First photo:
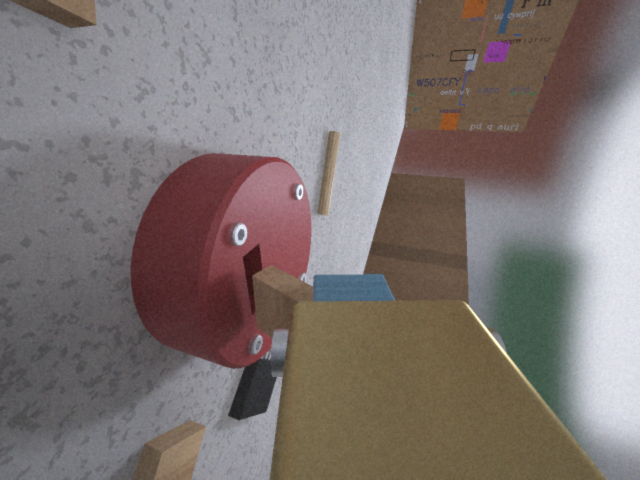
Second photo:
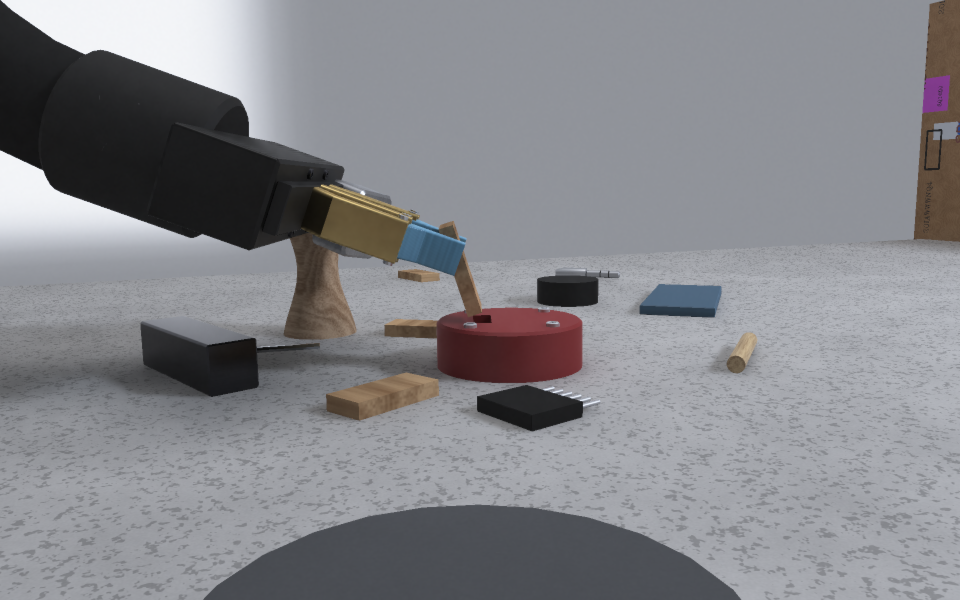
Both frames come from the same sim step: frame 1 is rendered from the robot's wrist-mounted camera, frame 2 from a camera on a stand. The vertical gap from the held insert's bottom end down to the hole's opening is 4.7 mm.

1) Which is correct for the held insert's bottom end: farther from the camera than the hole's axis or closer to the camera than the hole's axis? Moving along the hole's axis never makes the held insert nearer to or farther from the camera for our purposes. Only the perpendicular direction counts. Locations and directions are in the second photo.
Closer
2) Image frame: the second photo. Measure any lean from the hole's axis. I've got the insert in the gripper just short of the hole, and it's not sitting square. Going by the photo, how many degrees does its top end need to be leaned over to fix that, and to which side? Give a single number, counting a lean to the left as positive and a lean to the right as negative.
-17.3°
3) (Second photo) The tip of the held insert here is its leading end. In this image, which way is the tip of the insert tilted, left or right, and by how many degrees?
Right, 17.3 degrees
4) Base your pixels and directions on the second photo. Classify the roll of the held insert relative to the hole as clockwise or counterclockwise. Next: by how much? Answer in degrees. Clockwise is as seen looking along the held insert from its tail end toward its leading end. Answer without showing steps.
Clockwise, 0.6°
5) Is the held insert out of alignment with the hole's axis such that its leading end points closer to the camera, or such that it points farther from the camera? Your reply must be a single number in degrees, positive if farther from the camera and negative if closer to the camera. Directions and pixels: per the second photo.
3.1
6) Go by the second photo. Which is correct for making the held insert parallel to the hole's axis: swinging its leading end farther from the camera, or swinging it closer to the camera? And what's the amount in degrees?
Closer, 3.1°
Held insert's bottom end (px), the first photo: [264, 297]
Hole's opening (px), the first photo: [255, 280]
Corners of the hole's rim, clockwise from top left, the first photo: [242, 257], [259, 243], [266, 298], [251, 315]
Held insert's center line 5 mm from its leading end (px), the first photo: [276, 304]
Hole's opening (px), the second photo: [482, 319]
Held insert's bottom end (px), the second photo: [474, 310]
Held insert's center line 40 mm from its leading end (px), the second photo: [448, 231]
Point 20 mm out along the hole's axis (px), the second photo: [481, 277]
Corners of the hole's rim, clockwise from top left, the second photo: [473, 315], [490, 315], [491, 322], [473, 323]
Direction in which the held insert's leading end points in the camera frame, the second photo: [0.31, 0.93, 0.19]
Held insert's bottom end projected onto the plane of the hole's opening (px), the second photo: [475, 320]
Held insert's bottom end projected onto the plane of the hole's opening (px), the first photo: [250, 293]
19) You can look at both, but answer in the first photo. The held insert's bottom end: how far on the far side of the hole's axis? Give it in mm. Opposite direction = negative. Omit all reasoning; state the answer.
-0.8
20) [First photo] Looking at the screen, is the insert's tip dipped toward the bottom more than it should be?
No
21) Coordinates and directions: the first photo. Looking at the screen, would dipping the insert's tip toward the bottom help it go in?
Yes
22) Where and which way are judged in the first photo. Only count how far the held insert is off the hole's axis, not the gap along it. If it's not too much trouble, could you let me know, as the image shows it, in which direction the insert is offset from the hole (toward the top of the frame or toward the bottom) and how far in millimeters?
Toward the bottom of the frame, 4.3 mm
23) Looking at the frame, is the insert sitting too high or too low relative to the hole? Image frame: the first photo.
Too low
